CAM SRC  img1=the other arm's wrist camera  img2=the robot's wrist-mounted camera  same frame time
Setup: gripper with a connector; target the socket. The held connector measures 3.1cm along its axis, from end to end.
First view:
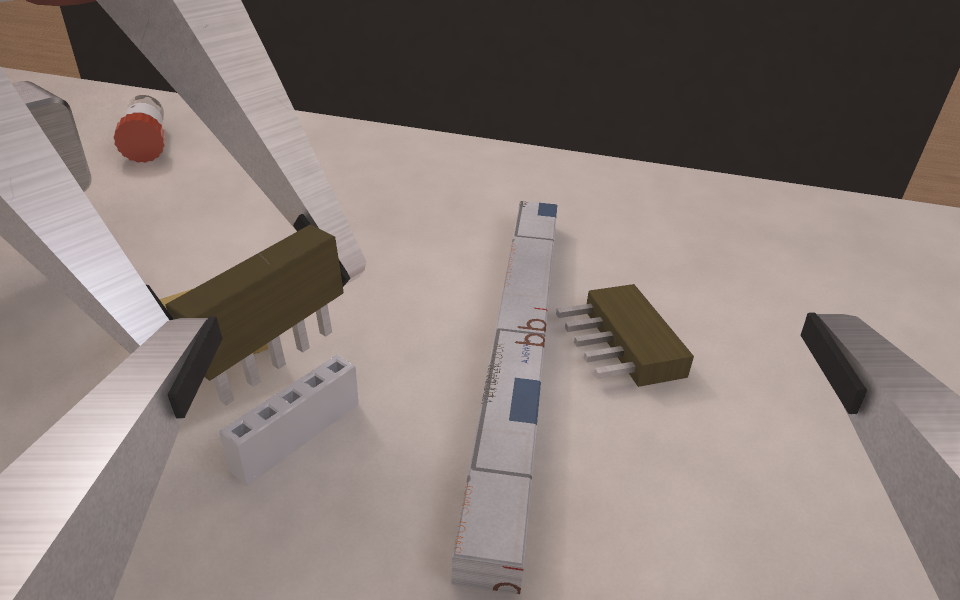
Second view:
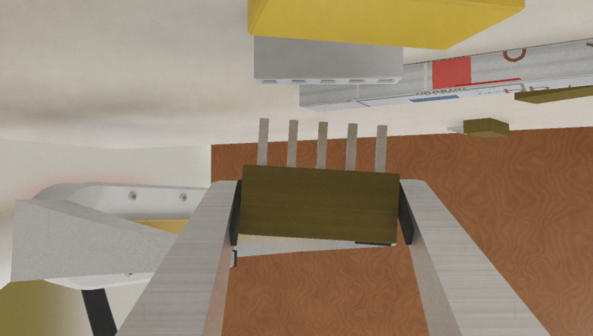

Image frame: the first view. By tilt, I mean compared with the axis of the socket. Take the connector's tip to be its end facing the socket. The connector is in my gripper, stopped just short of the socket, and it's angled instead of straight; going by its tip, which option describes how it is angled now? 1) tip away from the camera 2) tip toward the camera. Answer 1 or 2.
1

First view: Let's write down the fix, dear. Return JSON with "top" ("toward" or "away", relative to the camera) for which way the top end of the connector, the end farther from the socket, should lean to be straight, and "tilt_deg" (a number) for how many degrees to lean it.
{"top": "away", "tilt_deg": 2}

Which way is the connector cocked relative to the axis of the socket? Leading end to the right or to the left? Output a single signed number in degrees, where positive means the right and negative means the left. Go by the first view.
3

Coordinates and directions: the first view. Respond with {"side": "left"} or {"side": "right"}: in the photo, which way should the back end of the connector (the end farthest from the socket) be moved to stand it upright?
{"side": "right"}

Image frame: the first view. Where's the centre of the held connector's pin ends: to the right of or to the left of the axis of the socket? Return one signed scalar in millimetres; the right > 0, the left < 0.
-2

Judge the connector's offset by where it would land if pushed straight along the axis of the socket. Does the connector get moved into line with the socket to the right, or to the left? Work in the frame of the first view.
right

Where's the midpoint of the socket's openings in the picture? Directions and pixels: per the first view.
(291, 395)

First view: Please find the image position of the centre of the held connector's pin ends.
(279, 364)

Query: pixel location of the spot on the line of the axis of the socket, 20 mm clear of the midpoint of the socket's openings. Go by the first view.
(281, 337)

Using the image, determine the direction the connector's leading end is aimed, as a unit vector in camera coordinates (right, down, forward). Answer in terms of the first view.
[0.00, 0.78, 0.63]

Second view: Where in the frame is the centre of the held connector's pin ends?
(323, 122)

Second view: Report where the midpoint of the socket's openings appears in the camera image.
(327, 81)

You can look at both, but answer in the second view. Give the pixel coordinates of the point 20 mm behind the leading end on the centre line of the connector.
(319, 195)

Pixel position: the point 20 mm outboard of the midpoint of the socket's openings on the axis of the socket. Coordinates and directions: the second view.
(328, 154)

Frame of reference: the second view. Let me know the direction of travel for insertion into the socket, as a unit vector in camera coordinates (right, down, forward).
[-0.01, -1.00, 0.03]

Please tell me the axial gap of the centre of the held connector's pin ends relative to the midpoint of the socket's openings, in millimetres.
11

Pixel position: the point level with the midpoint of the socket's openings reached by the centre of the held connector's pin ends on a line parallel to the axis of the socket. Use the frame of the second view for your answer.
(323, 80)

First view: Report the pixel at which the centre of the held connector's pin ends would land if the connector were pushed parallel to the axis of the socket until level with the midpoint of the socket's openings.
(284, 396)
